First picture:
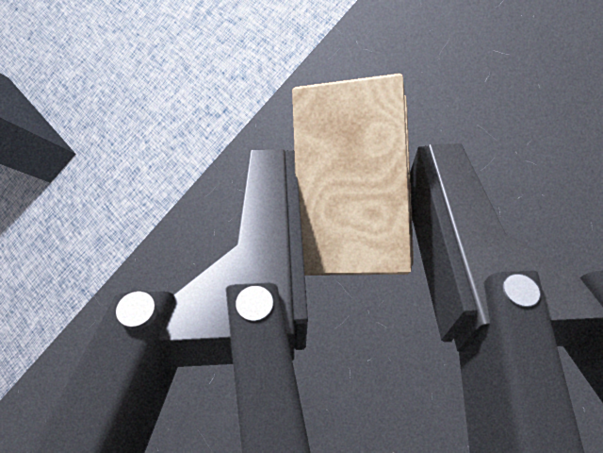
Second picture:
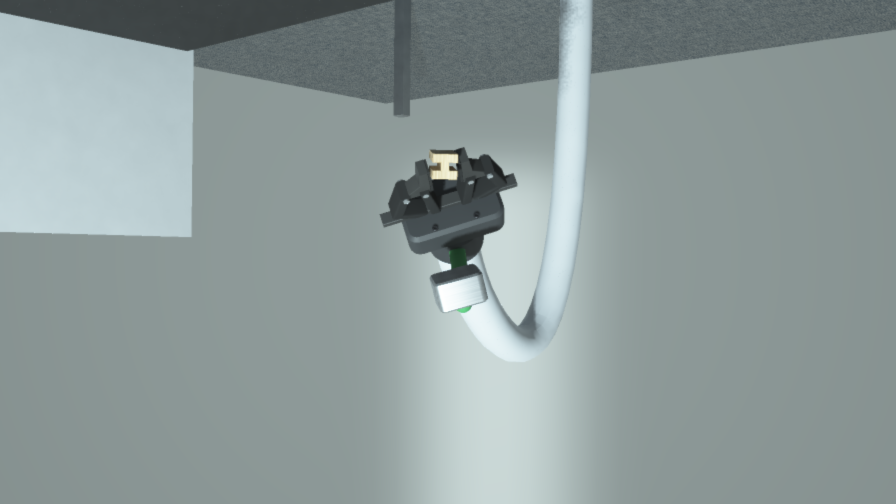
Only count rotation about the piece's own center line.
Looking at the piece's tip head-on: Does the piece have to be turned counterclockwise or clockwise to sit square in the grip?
counterclockwise
